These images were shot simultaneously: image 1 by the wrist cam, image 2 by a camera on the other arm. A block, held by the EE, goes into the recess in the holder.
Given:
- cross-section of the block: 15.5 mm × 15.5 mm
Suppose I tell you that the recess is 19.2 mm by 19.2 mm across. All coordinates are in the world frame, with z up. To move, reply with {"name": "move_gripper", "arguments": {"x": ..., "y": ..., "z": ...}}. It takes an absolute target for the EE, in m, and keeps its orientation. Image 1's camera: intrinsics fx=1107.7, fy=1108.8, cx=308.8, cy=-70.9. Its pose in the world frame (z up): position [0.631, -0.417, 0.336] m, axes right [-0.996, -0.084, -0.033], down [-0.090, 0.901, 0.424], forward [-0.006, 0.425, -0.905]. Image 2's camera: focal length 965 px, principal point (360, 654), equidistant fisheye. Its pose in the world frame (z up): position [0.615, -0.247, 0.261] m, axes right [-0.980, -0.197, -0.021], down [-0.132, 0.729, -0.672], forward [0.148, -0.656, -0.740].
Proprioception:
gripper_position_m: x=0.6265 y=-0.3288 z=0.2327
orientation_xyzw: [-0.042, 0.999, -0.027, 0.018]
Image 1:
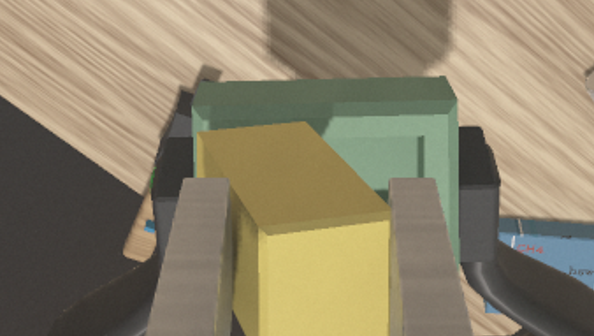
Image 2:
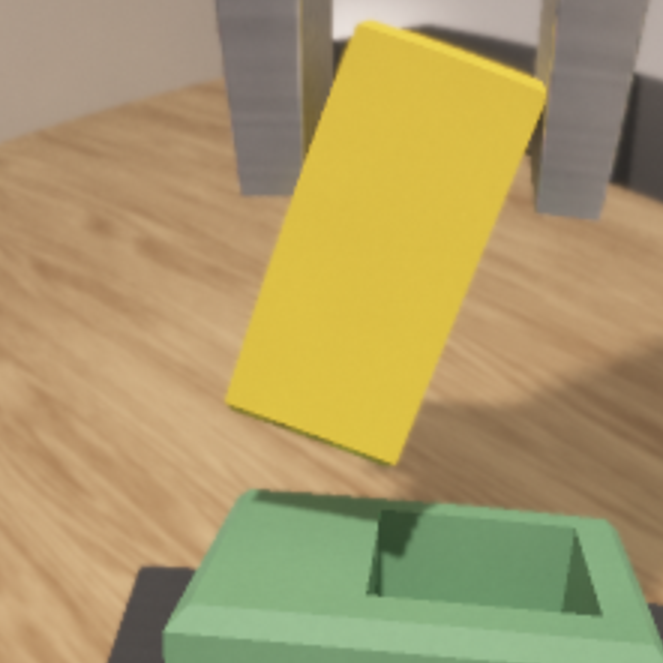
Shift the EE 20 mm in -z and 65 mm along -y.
{"name": "move_gripper", "arguments": {"x": 0.6265, "y": -0.3938, "z": 0.2127}}
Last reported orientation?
[-0.042, 0.999, -0.027, 0.018]
